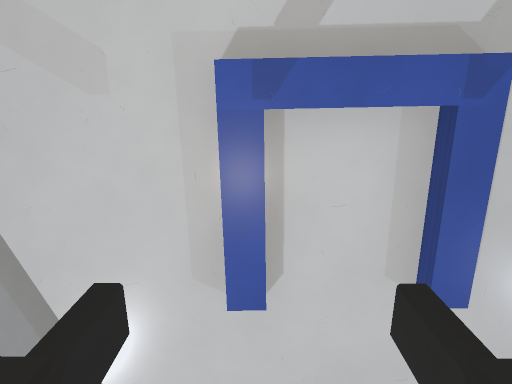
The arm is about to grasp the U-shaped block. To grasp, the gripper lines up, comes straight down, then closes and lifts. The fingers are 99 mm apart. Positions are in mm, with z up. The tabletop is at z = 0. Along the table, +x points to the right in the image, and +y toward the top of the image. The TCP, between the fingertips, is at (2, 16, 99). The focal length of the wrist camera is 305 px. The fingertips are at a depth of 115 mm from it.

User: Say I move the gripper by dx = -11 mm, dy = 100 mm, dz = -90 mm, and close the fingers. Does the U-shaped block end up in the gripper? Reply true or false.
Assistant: false

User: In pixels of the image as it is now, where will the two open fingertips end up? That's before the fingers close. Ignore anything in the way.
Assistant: (155, 58) and (327, 57)

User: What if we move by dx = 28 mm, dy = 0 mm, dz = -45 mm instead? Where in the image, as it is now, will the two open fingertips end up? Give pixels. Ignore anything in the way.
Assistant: (217, 253) and (408, 253)

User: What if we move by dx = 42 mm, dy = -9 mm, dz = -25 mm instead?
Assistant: (242, 290) and (456, 290)

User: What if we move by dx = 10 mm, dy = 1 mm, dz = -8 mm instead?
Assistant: (162, 292) and (409, 293)

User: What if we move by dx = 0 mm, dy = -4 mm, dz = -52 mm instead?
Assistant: (168, 253) and (350, 253)

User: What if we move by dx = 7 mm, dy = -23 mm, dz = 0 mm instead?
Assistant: (151, 356) and (401, 357)

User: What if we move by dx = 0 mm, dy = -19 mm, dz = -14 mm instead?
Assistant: (146, 323) and (372, 324)

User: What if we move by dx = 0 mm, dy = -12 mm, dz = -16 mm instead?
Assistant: (146, 307) and (372, 307)

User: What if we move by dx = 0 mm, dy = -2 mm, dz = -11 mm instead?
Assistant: (139, 294) and (379, 294)
